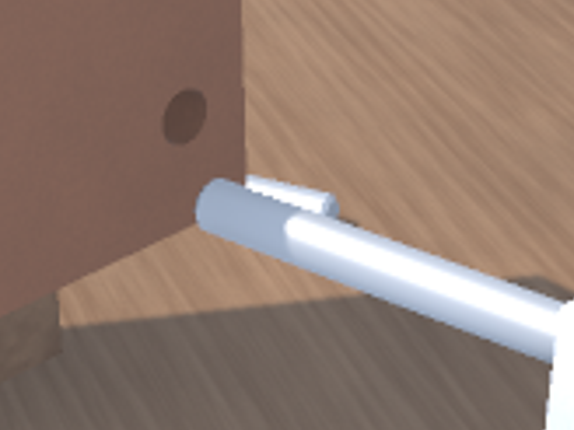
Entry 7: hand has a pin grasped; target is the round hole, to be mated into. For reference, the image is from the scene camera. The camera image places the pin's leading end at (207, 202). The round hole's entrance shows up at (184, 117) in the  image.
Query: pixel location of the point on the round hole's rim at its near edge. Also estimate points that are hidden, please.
(166, 107)
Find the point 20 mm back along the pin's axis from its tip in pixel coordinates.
(350, 255)
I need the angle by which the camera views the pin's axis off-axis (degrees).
58 deg
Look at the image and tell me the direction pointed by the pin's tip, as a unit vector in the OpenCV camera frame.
[-0.77, -0.26, 0.58]
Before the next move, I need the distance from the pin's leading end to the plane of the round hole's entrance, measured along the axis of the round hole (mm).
8.5 mm
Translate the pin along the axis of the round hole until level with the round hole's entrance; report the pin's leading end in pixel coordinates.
(159, 177)
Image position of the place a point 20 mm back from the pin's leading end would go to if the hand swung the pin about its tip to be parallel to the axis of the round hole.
(330, 264)
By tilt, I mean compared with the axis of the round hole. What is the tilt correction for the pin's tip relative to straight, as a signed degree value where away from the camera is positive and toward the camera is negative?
+9°
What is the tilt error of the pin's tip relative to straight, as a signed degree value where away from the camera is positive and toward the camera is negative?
-9°
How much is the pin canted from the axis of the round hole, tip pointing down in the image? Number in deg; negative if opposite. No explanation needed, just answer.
5
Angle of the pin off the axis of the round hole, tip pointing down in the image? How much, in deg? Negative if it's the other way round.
5
